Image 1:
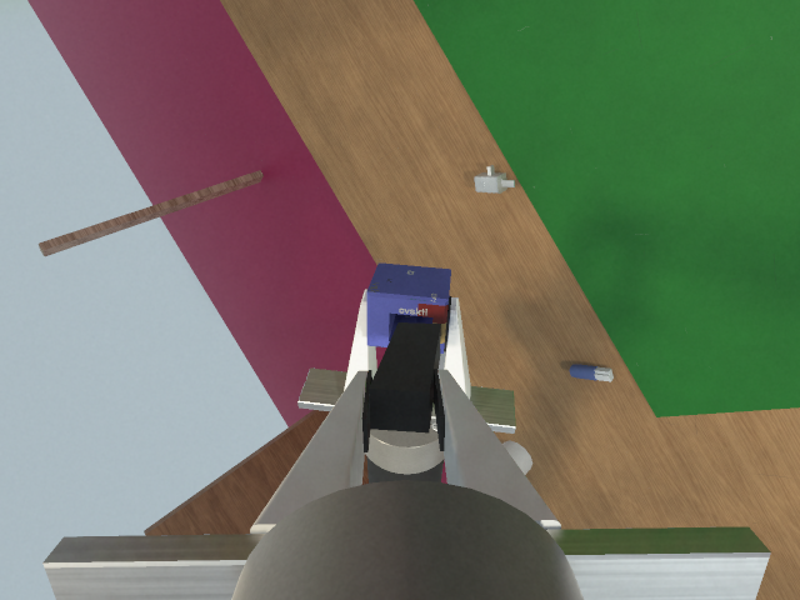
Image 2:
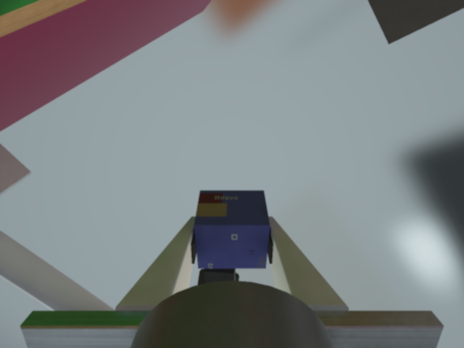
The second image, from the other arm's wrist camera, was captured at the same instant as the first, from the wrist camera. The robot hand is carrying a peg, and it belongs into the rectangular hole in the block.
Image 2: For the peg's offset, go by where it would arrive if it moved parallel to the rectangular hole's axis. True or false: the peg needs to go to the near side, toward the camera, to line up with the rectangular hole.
True

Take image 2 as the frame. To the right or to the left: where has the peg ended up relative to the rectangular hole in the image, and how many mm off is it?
To the left, 5 mm

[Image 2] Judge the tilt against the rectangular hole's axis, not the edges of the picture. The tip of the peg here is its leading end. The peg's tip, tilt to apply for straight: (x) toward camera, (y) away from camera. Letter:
y

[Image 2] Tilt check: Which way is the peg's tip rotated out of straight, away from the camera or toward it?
The tip is rotated 13° toward the camera.

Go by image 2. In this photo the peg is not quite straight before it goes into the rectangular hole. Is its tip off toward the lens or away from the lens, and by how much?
Toward the lens, 13°
